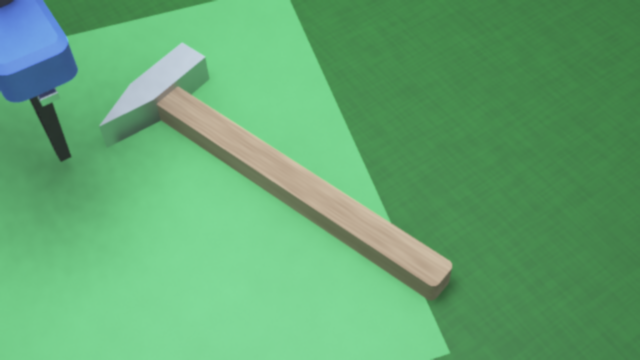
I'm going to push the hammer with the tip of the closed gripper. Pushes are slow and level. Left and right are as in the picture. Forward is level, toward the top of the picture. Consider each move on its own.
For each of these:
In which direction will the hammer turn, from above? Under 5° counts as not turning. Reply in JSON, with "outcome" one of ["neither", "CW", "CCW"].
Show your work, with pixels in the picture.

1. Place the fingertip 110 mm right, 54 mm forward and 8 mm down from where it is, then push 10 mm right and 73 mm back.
Center of mass: [178, 103]
Path: [222, 103] to [230, 179]
Looking along the push, its line passes 33 mm left of the center of mass.
Pushing on the left turns it clockwise.
Answer: {"outcome": "CW"}

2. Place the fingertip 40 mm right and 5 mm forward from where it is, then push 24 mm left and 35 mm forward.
Center of mass: [178, 103]
Path: [119, 148] to [94, 113]
Looking along the push, its line passes 56 mm left of the center of mass.
Pushing on the left turns it clockwise.
Answer: {"outcome": "CW"}
